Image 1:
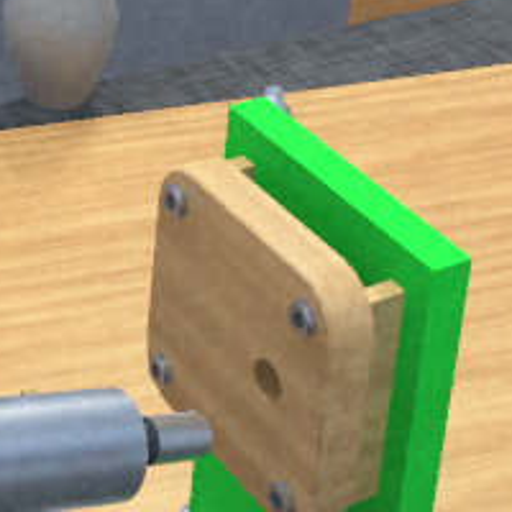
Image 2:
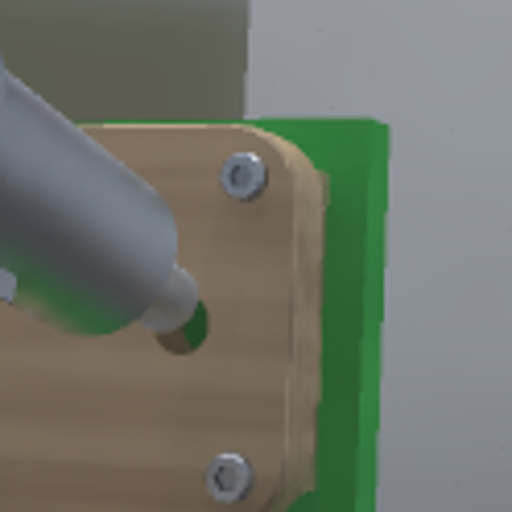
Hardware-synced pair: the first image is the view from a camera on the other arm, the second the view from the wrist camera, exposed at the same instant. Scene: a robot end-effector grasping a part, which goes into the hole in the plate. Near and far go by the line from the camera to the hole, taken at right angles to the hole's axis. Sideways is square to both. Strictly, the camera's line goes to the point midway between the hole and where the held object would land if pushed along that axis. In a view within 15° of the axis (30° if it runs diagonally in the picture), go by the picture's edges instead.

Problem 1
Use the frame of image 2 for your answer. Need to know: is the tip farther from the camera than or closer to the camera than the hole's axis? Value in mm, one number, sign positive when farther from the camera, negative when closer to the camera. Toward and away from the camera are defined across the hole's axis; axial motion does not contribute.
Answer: -6.5

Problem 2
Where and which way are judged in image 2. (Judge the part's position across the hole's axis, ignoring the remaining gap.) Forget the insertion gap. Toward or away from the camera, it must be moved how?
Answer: Away from the camera

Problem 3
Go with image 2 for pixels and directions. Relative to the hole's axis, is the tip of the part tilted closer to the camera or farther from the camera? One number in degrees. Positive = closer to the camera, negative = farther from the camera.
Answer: 1

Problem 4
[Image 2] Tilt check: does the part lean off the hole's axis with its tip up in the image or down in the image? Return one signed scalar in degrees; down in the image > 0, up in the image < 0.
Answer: 14
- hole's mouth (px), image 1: (267,381)
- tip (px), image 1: (199,434)
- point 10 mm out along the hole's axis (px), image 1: (206,402)
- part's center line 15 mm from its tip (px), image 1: (104,445)
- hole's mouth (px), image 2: (180,323)
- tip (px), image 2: (170,301)
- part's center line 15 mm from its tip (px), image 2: (89,248)
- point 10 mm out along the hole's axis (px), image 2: (133,321)
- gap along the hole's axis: 15.7 mm
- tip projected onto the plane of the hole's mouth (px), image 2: (242,307)
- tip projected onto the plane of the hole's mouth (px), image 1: (298,399)
